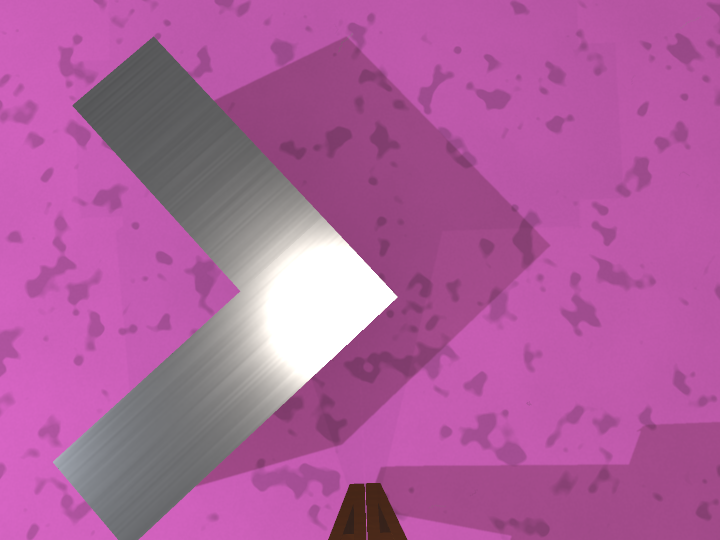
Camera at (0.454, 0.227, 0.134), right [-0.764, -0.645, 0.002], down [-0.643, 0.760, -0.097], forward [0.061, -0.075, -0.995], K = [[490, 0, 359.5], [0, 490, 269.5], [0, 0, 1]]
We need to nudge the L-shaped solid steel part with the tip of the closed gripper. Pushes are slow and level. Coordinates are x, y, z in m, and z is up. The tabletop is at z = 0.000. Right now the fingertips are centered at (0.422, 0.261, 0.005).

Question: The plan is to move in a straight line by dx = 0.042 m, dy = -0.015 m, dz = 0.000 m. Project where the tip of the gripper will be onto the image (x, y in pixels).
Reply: (279, 346)

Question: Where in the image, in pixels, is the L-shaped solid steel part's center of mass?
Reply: (235, 288)

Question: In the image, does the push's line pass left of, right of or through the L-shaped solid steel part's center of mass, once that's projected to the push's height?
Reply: Through it

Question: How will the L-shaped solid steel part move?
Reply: It slides along with almost no turn.

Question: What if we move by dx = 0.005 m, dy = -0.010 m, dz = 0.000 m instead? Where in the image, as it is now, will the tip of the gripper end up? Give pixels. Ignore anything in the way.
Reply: (375, 454)
